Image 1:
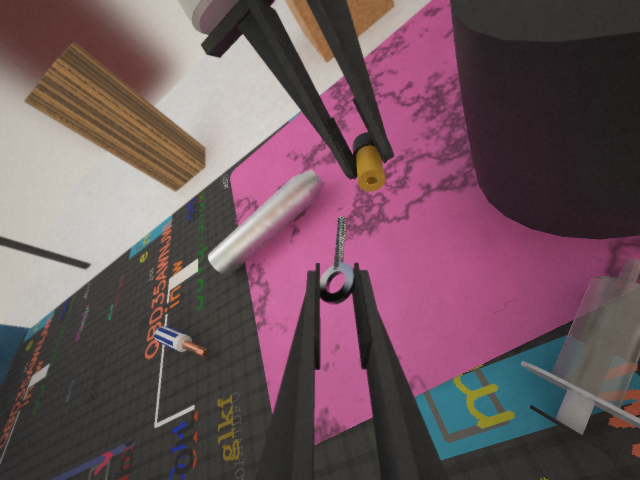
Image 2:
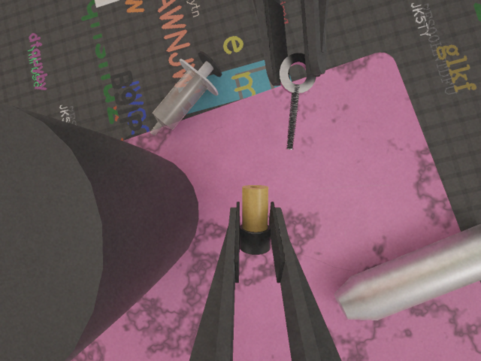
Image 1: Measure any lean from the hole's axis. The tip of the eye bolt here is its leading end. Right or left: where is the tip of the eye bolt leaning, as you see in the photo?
right
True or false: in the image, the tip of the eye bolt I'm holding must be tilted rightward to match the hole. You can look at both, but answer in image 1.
False
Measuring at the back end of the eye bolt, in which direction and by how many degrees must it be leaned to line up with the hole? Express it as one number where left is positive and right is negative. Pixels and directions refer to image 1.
-4°
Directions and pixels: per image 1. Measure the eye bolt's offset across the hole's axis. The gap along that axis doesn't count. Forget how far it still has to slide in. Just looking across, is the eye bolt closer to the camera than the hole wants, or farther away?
farther away
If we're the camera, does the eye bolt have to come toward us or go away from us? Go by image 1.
toward us
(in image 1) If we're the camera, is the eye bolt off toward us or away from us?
away from us
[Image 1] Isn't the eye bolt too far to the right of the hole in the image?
No
